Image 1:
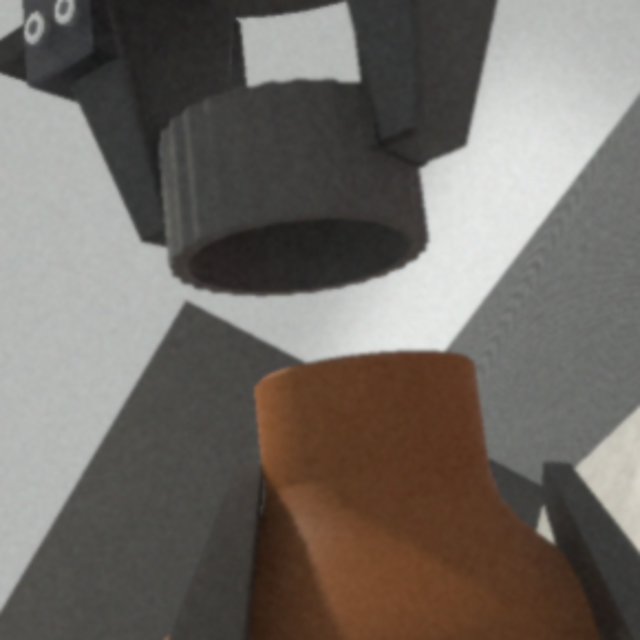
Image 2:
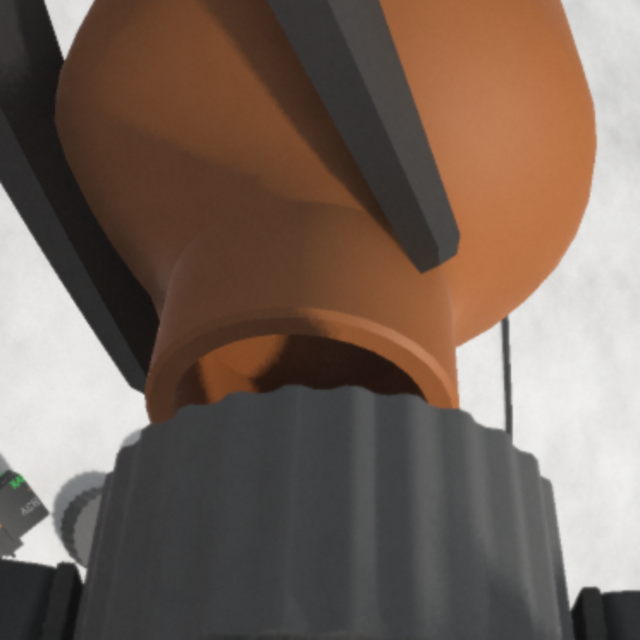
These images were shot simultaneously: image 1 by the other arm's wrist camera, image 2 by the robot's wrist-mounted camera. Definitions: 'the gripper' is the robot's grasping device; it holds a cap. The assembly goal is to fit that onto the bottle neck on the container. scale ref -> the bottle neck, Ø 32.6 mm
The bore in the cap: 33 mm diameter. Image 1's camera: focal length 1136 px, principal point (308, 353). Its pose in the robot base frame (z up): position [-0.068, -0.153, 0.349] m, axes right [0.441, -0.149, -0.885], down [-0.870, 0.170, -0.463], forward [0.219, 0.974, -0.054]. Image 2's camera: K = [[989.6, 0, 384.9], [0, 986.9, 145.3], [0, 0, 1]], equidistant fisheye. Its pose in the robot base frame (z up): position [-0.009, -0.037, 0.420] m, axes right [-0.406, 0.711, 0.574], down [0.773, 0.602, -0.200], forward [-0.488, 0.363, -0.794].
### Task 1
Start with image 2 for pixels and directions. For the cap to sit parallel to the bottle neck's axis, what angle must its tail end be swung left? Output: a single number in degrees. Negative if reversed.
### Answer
+1

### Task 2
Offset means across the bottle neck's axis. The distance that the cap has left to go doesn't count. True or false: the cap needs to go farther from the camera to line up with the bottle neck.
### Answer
True

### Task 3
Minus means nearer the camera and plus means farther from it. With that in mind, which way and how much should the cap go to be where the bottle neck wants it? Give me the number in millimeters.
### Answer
+8 mm
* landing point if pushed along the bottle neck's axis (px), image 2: (335, 374)
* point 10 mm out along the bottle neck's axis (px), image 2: (294, 503)
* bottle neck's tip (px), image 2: (300, 422)
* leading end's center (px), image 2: (328, 526)
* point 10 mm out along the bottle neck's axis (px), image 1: (356, 309)
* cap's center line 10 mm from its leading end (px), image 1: (292, 194)
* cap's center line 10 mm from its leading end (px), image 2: (325, 630)
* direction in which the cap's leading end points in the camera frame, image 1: [0.11, 0.97, -0.22]
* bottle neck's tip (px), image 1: (364, 374)

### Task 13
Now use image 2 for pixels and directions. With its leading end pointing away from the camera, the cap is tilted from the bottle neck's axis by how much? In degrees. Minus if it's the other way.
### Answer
-1
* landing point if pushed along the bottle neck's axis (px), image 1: (312, 375)
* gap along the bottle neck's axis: 18 mm
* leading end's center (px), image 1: (299, 258)
